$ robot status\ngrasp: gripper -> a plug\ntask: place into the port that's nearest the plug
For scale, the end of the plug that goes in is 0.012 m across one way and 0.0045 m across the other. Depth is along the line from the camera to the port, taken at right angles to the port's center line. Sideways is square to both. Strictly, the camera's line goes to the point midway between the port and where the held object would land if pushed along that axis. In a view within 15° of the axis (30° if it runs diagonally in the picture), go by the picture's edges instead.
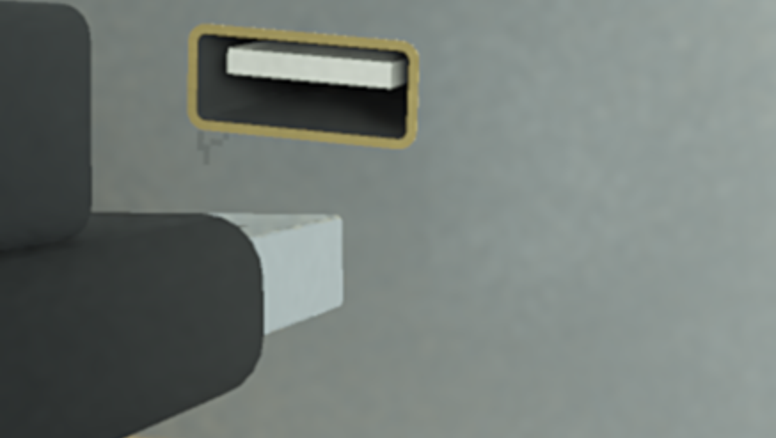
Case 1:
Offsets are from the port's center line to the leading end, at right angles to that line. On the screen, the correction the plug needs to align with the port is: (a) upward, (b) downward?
(a) upward

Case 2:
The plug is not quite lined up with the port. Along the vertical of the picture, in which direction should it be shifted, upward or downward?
Upward

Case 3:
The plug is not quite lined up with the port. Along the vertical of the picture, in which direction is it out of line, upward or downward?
Downward

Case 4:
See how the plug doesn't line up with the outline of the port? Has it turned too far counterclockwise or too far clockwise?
counterclockwise

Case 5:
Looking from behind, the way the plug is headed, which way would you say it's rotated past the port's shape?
Counterclockwise.

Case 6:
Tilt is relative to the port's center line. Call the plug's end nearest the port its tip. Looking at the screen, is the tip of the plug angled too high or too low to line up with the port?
Too low

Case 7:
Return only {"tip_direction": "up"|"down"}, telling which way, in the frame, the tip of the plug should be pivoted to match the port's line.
{"tip_direction": "up"}

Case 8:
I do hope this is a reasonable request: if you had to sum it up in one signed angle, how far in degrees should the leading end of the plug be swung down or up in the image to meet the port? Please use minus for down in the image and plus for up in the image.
+6°
